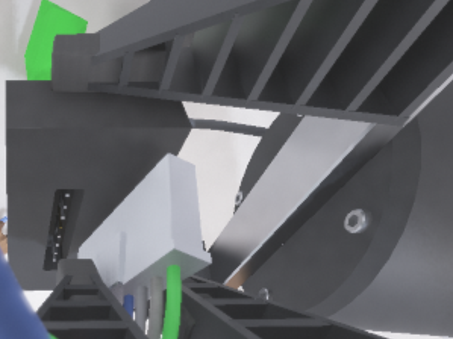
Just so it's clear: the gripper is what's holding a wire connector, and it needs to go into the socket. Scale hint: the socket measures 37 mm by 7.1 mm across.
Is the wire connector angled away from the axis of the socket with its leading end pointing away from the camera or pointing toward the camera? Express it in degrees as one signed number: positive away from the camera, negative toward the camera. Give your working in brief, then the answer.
If it were straight, the wire connector would be seen about 52° from end-on
It's seen about 47° from end-on
Its tail end leans 52 - 47 = 5° toward the camera, so its leading end points away from the camera
Final answer: +5
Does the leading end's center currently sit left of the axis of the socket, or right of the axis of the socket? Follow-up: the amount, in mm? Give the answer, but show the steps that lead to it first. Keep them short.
Leading end at (126, 214), socket at (60, 236)
Gap along the axis ≈ 4.5 mm
Pushed straight in, it lands at (123, 200)
Its miss has a component of 67.7 px right
Scale that way ≈ 3.88 px/mm
Offset = 67.7 / 3.88 = 17.4 mm
Final answer: right, 17.4 mm
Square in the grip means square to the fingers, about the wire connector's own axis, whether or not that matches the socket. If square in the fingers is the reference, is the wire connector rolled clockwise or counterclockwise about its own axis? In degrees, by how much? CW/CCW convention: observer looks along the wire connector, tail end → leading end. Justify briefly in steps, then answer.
Across its leading end, its midline runs from (114, 209) to (138, 219)
Square in the fingers, that would run from (112, 212) to (140, 216)
So it's rolled about 18° clockwise
Final answer: clockwise, 18°
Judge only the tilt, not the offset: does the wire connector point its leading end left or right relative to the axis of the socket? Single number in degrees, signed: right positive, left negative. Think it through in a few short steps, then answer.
Leading end at (126, 214)
20 mm back along its center line: (123, 284)
If it were straight, that would be at (143, 286)
The difference has a component of 19.5 px left
At about 4.95 px/mm, that's 19.5 / 4.95 = 3.9 mm
Its tail end leans asin(3.9 / 20) = 11° that way, so its leading end points right
Final answer: +11
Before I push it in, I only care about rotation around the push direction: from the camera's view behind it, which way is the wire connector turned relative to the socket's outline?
Clockwise
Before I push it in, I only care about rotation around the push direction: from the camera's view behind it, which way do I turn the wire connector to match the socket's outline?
Counterclockwise
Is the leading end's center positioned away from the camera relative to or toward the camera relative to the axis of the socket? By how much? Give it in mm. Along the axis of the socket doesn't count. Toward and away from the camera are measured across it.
toward, 9.9 mm
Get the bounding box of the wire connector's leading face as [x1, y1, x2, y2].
[78, 151, 196, 256]
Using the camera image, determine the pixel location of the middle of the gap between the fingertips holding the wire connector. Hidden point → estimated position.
(114, 274)
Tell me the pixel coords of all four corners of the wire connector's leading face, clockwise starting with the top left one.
(168, 151), (196, 164), (98, 256), (78, 248)
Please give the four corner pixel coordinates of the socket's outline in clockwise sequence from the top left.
(55, 188), (85, 188), (63, 270), (42, 270)
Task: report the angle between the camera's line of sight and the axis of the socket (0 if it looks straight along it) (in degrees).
53°
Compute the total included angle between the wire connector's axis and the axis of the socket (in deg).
12°
